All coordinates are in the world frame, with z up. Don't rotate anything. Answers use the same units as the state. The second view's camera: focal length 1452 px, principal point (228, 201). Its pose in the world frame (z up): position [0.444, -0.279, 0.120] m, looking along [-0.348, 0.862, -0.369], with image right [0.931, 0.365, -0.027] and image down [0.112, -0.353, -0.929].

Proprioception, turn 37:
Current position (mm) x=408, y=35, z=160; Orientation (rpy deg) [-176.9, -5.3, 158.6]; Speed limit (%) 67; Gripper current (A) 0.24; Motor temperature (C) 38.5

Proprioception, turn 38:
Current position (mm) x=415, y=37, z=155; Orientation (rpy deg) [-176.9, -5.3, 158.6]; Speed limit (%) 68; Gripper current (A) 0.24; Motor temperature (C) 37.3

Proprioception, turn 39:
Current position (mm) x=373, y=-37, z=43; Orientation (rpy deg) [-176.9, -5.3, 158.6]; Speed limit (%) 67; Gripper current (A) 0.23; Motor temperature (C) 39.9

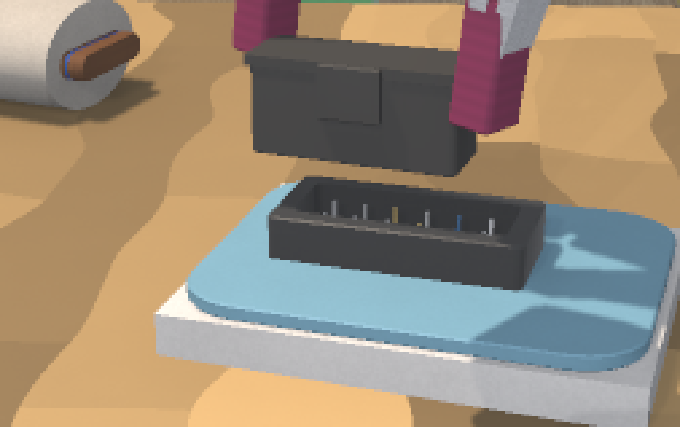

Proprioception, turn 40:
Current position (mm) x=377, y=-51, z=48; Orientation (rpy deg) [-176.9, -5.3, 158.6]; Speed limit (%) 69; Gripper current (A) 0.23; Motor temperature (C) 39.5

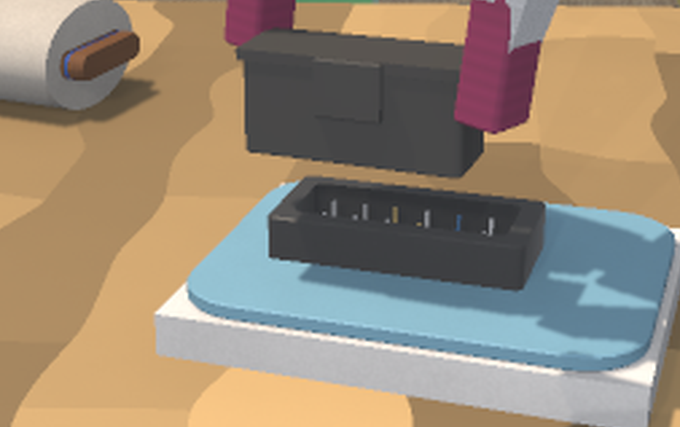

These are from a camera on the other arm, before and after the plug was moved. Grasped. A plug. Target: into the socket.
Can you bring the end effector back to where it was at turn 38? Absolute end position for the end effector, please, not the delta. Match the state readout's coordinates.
x=415, y=37, z=155
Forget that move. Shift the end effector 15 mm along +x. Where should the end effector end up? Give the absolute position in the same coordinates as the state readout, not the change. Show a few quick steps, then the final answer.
Now at x=377, y=-51, z=48
Move by x=15, y=0, z=0
x: 377 + 15 = 392
y: -51 + 0 = -51
z: 48 + 0 = 48
Answer: x=392, y=-51, z=48
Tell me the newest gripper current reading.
0.23 A
